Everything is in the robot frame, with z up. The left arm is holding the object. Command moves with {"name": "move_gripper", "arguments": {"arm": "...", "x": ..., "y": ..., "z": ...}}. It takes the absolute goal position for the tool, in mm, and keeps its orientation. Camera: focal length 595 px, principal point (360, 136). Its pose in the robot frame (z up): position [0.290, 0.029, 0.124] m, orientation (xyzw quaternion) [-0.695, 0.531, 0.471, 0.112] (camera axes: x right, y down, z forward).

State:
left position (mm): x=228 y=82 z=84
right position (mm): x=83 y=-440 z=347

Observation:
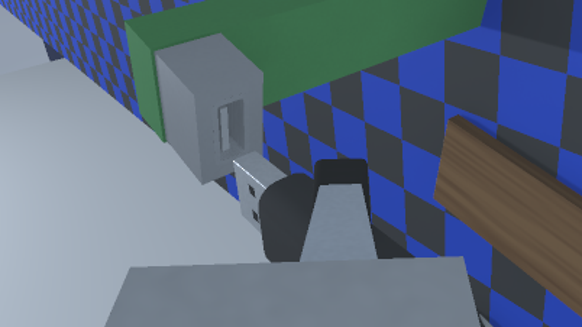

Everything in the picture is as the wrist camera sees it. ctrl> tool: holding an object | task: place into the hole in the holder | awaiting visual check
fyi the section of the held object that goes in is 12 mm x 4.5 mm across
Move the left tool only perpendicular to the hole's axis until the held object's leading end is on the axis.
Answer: {"name": "move_gripper", "arguments": {"arm": "left", "x": 234, "y": 81, "z": 83}}
